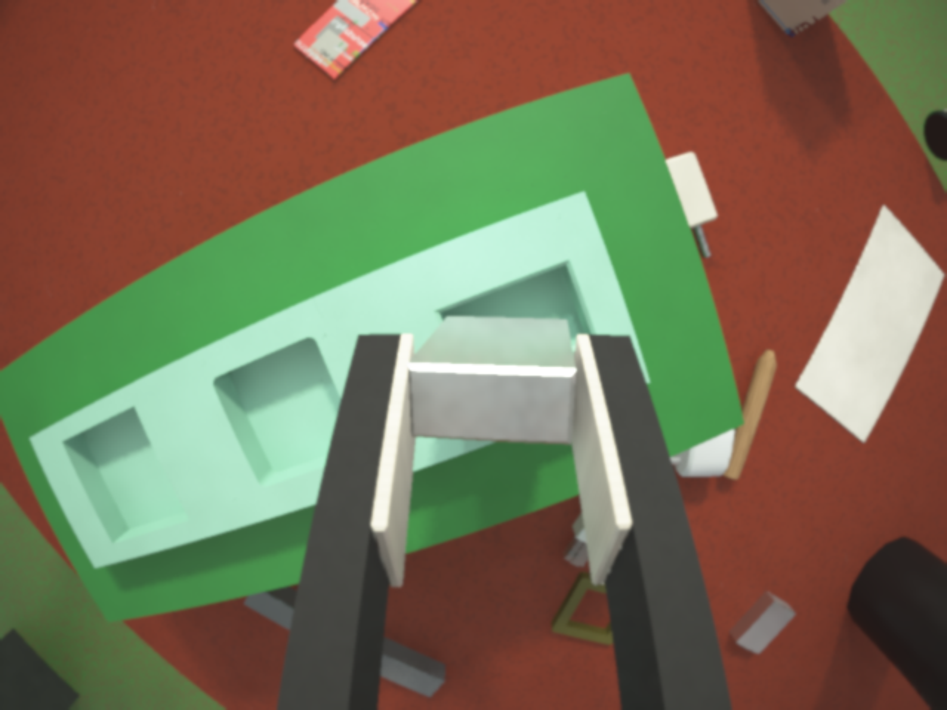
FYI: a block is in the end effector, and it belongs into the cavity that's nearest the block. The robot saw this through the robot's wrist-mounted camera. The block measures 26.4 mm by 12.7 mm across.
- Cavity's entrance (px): (517, 326)
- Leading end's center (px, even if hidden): (506, 344)
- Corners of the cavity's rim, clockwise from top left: (439, 313), (567, 264), (593, 338), (468, 386)
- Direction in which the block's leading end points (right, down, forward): [0.13, -0.28, 0.95]

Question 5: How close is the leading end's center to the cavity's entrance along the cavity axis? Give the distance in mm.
Unclear from nearly end-on: probably 2 to 16 mm. A side view would settle it.
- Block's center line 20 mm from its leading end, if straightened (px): (513, 360)
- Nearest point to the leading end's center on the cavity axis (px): (521, 331)
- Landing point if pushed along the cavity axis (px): (504, 338)

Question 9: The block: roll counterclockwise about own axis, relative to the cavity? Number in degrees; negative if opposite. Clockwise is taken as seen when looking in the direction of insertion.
-21.3

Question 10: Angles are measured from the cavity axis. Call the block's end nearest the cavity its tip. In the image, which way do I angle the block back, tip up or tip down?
Tip down

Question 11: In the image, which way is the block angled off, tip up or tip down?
Tip up

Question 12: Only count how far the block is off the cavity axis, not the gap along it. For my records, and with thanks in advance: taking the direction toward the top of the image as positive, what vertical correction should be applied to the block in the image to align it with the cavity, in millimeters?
+3 mm

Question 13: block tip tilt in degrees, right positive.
7.6

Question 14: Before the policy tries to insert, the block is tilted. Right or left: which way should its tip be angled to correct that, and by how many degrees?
Left, 7.6 degrees
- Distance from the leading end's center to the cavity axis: 4 mm
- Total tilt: 10.0 degrees
